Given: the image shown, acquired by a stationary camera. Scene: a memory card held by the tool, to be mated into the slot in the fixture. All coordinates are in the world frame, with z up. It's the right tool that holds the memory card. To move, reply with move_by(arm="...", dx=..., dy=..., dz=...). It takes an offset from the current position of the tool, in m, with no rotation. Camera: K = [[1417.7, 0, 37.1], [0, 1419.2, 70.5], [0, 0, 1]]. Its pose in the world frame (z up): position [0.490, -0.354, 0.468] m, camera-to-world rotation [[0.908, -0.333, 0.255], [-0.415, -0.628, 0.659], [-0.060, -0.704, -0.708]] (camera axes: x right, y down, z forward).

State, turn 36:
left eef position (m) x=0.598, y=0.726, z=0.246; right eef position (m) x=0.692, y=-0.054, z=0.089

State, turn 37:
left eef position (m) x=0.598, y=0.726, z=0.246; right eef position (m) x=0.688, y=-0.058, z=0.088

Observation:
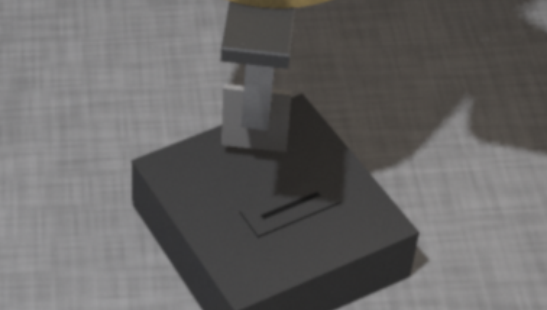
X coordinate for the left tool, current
0.598

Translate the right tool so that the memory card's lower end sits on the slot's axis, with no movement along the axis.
move_by(arm="right", dx=0.000, dy=-0.027, dz=0.000)

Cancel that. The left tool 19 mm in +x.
move_by(arm="left", dx=0.019, dy=0.000, dz=0.000)

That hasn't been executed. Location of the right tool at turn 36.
x=0.692, y=-0.054, z=0.089
